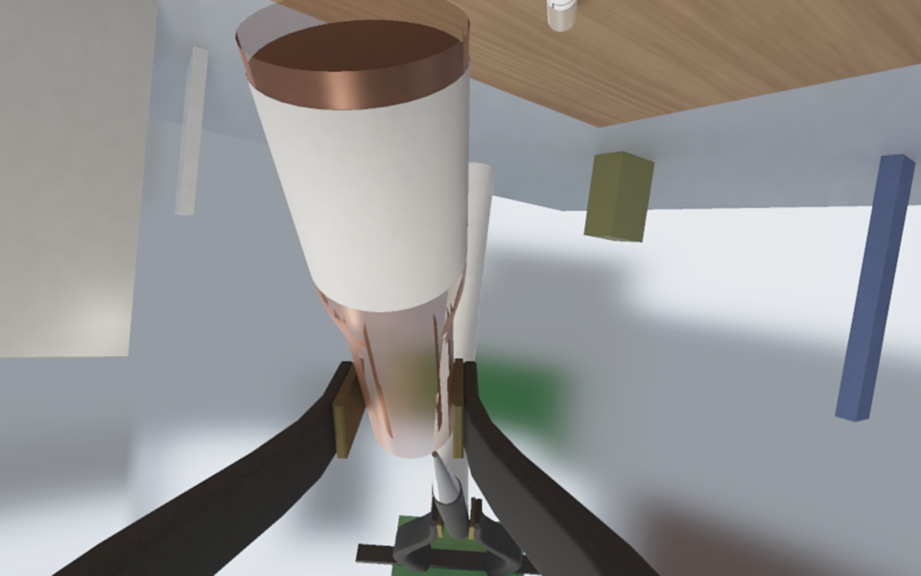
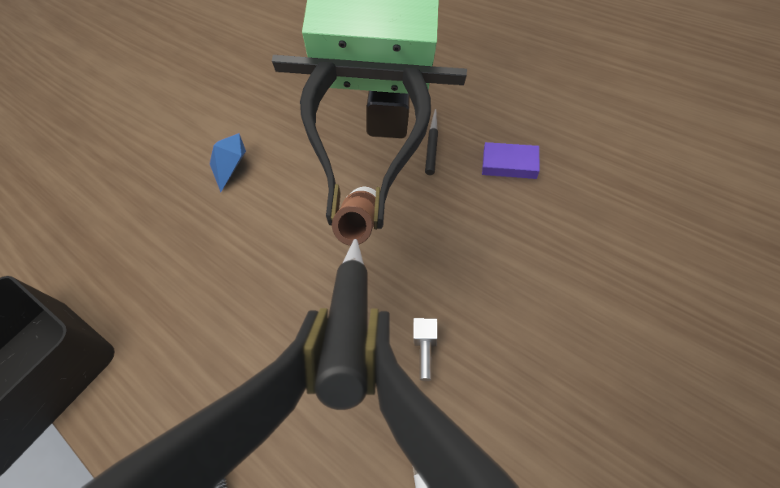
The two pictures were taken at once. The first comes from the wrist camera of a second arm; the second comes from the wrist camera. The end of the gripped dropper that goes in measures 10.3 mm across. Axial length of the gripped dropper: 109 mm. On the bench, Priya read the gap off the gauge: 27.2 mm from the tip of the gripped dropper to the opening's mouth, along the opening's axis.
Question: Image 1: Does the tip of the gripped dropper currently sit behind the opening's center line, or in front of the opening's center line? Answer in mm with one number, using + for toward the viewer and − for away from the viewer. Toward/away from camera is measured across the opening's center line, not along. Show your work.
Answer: Tip at [434, 454], opening at [414, 419]
Gap along the axis ≈ 27.2 mm
Pushed straight in, it lands at [430, 411]
Its miss has a component of 5.3 px away from the viewer
Scale that way ≈ 3.33 px/mm
Offset = 5.3 / 3.33 = 1.6 mm
So: -1.6

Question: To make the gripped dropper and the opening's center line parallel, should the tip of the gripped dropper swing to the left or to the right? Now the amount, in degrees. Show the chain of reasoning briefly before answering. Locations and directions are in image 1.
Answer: Tip at [434, 454]
50 mm back along its center line: [448, 495]
If it were straight, that would be at [439, 508]
The difference has a component of 10.6 px to the right
At about 2.54 px/mm, that's 10.6 / 2.54 = 4.2 mm
Its tail end leans asin(4.2 / 50) = 5° that way, so its tip points to the left
So: 5° right

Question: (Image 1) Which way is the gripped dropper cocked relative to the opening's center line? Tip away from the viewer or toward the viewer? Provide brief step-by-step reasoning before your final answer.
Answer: Tip at [434, 454]
50 mm back along its center line: [448, 495]
If it were straight, that would be at [439, 508]
The difference has a component of 11.1 px away from the viewer
At about 2.61 px/mm, that's 11.1 / 2.61 = 4.3 mm
Its tail end leans asin(4.3 / 50) = 5° that way, so its tip points toward the viewer
So: Toward
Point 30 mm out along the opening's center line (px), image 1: [420, 465]
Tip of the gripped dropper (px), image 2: [355, 241]
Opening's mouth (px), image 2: [352, 225]
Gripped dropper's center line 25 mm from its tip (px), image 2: [353, 259]
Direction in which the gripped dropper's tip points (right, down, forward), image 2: [-0.05, -0.31, 0.95]
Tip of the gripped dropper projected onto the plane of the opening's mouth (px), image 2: [360, 230]

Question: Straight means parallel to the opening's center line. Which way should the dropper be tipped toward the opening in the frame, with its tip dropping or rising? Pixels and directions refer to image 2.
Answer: dropping

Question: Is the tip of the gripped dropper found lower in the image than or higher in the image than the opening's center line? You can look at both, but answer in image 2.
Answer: Lower

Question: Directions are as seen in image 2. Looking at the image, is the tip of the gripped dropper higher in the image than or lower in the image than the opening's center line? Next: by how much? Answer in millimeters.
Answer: 2.7 mm lower
